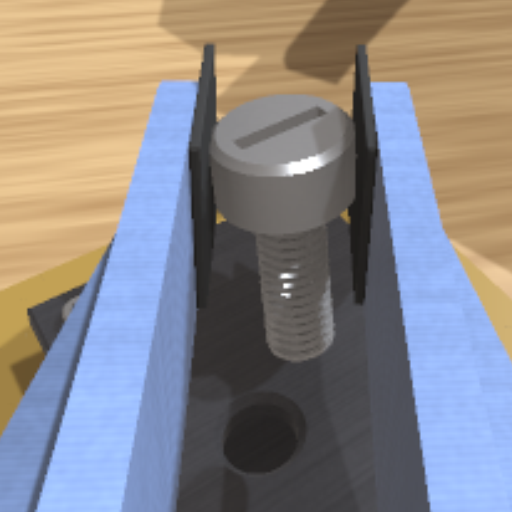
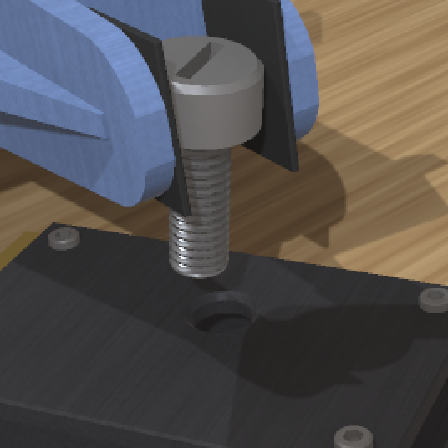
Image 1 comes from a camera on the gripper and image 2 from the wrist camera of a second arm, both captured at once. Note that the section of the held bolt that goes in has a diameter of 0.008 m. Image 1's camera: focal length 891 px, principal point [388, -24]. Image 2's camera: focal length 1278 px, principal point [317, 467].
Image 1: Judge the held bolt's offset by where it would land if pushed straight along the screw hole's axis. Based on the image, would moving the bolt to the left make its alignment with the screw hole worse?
No
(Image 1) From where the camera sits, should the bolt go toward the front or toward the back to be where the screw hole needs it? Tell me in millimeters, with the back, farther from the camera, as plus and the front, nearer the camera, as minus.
-3.6 mm
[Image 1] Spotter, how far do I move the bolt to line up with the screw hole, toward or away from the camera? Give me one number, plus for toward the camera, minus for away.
+3.6 mm
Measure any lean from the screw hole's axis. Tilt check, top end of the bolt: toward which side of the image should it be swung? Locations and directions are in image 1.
Right
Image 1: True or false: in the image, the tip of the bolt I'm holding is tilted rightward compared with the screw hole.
True
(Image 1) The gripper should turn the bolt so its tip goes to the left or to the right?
So the tip goes to the left.
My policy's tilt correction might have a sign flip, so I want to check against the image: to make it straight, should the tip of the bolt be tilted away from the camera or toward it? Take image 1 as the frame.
The tip should be tilted away from the camera.
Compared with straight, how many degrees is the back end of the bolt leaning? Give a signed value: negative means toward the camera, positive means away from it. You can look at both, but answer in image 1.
+6°
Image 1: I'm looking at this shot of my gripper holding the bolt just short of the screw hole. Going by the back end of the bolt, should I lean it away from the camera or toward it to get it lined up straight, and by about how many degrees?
Toward the camera, 6°
